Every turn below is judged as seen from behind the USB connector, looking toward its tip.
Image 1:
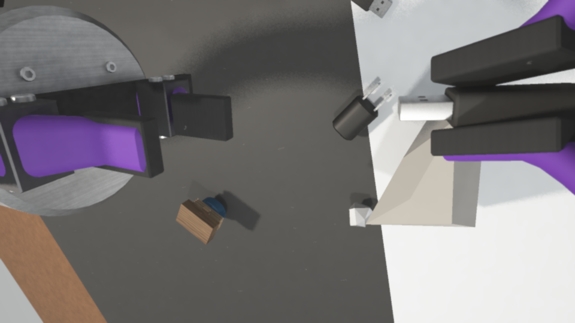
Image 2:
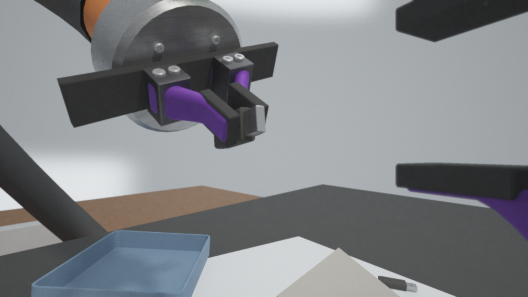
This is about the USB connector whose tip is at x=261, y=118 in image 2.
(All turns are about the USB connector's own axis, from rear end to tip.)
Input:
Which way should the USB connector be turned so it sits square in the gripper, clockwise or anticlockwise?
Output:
Clockwise
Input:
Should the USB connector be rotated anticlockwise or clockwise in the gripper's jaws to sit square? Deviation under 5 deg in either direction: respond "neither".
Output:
Clockwise
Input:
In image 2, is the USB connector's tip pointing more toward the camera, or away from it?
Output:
Toward
